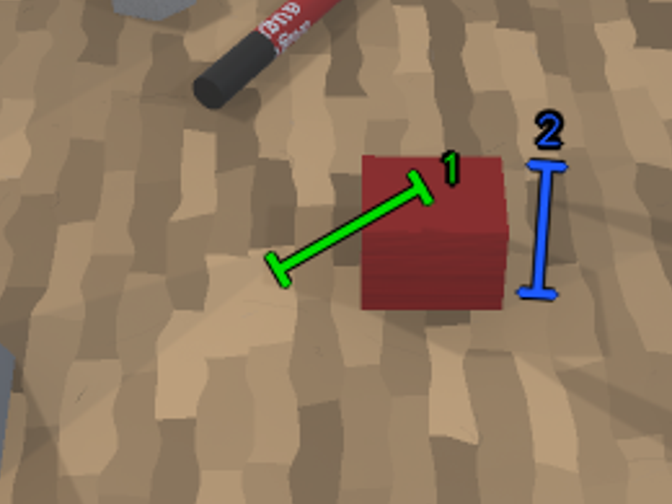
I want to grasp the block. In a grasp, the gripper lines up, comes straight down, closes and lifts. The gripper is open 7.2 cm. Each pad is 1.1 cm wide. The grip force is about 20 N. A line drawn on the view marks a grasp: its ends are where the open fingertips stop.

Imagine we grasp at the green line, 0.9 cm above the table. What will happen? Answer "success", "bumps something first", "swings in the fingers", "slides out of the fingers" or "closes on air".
slides out of the fingers
